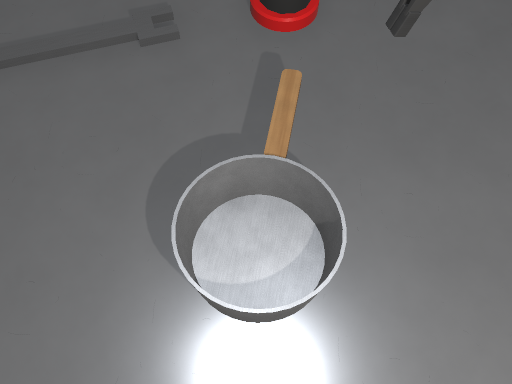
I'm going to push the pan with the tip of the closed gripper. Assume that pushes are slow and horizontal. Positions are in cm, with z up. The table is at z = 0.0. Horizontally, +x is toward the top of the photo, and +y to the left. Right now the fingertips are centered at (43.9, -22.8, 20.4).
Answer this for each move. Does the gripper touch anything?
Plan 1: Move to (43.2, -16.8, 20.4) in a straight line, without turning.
No
